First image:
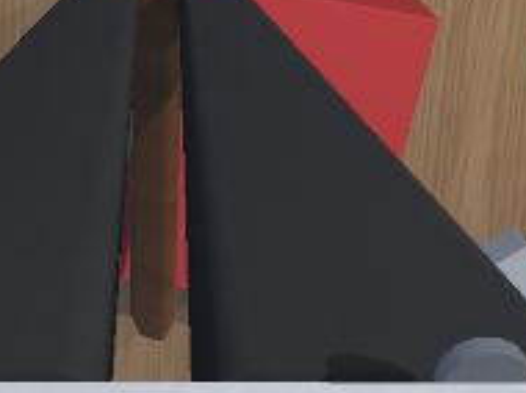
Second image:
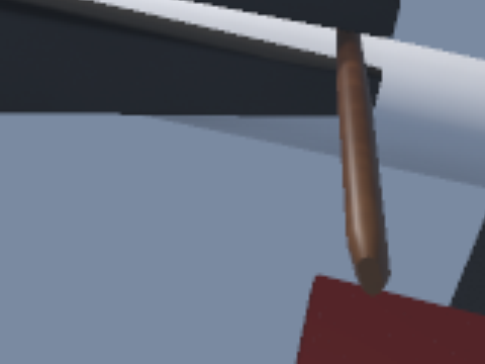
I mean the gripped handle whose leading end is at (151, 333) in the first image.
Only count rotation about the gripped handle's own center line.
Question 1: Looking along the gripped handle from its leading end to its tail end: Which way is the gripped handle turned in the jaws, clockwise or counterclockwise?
counterclockwise

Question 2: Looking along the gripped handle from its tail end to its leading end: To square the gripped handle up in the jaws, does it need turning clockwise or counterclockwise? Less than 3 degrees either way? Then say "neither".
counterclockwise
